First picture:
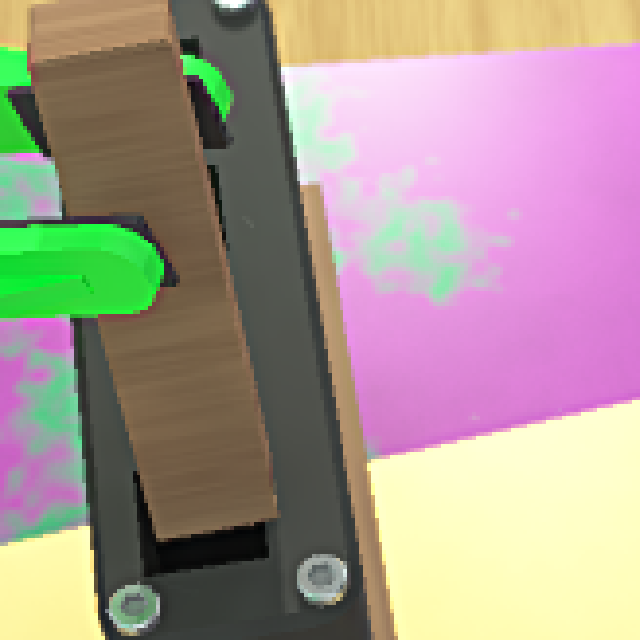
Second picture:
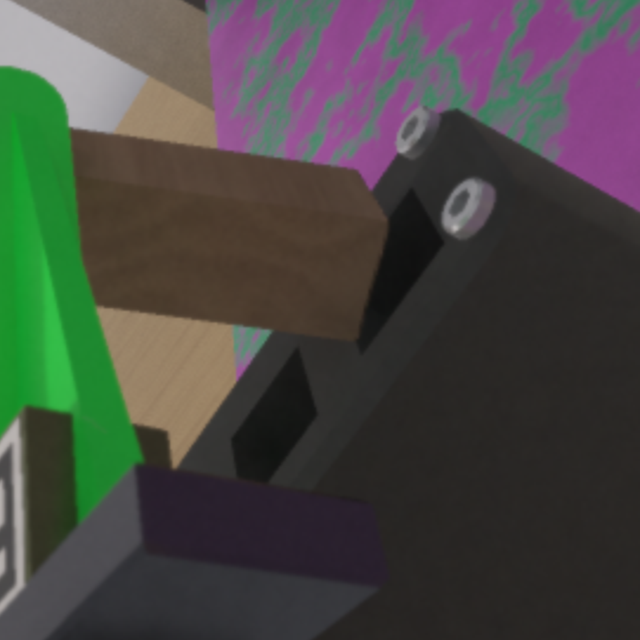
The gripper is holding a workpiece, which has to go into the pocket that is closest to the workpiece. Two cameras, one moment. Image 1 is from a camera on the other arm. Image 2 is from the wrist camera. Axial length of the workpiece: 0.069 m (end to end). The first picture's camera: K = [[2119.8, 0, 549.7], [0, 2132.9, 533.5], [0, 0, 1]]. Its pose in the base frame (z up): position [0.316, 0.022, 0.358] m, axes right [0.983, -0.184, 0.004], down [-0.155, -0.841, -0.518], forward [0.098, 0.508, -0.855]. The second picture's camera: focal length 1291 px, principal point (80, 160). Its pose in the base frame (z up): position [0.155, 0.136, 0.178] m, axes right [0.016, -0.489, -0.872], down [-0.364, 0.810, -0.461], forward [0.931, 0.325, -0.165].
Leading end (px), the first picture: (215, 495)
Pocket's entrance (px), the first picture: (200, 514)
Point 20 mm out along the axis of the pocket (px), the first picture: (179, 431)
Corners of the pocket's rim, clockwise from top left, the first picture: (132, 471), (255, 452), (270, 557), (143, 577)
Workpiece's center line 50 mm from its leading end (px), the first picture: (134, 169)
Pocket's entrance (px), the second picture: (387, 268)
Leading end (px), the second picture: (360, 253)
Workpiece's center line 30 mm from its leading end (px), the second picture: (122, 219)
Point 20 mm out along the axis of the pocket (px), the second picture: (248, 194)
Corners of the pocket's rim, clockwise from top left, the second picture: (411, 186), (445, 243), (361, 356), (337, 290)
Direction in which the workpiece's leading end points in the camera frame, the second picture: [0.99, 0.14, 0.08]
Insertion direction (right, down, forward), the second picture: [0.87, 0.46, 0.16]
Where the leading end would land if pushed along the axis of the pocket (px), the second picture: (380, 263)
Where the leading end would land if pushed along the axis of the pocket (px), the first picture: (218, 507)
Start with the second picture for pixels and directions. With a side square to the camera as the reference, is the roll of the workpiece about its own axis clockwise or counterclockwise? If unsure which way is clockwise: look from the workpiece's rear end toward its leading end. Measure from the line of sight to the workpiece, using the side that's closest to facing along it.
Clockwise
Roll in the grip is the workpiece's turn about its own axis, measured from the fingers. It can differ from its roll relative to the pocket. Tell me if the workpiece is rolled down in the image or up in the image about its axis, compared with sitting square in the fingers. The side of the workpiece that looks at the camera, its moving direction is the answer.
Up
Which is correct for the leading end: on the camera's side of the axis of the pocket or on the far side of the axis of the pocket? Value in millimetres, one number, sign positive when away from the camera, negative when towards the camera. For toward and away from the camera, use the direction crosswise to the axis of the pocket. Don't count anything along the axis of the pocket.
3
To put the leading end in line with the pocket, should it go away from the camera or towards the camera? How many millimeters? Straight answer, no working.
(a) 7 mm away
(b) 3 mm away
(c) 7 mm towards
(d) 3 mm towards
d
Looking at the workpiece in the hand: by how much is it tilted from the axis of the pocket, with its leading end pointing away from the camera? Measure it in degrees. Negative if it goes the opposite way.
-3.9
